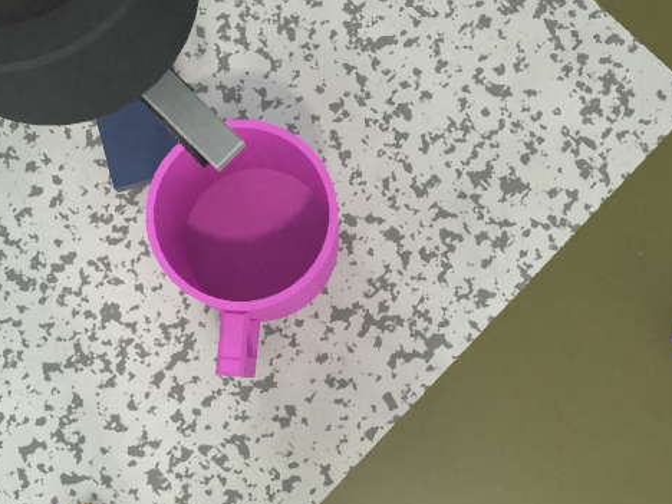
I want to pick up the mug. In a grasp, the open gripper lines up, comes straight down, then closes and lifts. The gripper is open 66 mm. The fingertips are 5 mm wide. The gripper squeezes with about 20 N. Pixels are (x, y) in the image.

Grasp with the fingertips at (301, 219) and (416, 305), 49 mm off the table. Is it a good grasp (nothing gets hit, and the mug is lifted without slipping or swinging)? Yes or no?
Yes
